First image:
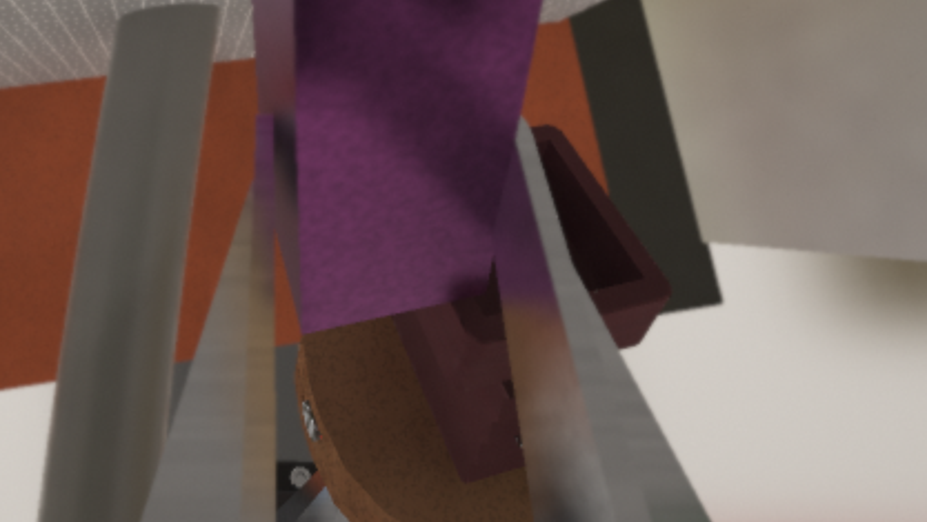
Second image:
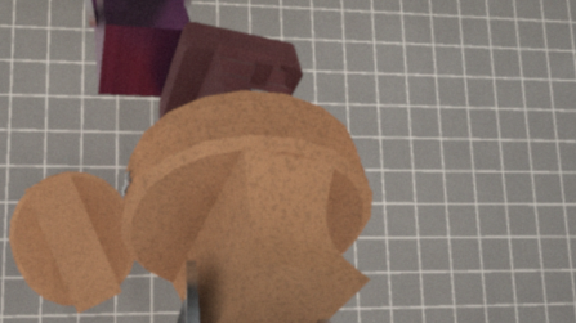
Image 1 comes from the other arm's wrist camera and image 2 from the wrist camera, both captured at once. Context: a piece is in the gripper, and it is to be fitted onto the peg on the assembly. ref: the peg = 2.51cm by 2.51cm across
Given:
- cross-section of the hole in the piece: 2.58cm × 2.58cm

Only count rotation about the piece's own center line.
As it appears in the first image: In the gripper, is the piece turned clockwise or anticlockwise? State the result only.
Anticlockwise

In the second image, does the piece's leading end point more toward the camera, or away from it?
Away

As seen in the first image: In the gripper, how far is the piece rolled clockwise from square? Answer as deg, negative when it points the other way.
-16

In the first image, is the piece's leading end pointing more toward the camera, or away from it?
Toward

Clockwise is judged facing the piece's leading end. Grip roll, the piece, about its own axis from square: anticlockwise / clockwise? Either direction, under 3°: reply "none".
Anticlockwise

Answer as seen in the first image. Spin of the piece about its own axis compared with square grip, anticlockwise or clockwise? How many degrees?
Anticlockwise, 16°
